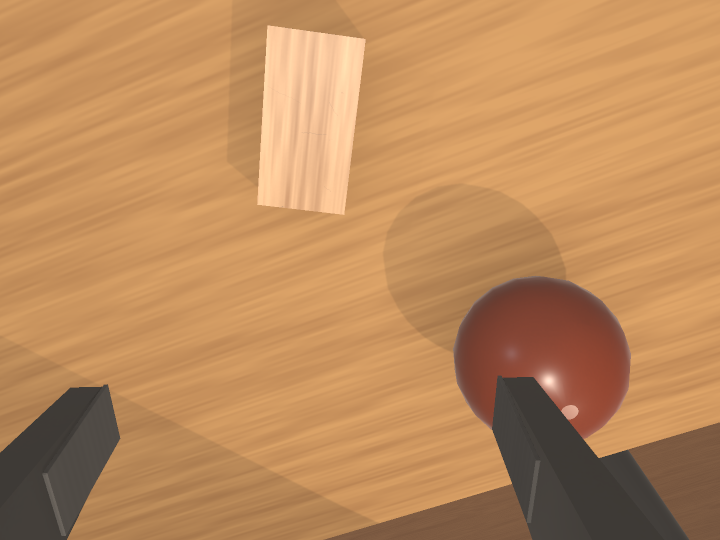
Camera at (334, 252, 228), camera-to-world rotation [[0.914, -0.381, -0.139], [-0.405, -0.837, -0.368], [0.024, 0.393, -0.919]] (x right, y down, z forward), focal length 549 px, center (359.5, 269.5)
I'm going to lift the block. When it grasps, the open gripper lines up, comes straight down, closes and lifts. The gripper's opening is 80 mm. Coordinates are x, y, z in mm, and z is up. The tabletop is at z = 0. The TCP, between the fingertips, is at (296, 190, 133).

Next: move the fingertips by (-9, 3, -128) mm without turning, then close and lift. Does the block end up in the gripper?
No

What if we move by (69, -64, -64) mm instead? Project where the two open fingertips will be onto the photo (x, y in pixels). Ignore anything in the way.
(464, 362) and (695, 357)

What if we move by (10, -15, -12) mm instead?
(207, 409) and (541, 401)

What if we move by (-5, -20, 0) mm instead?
(144, 484) and (499, 475)
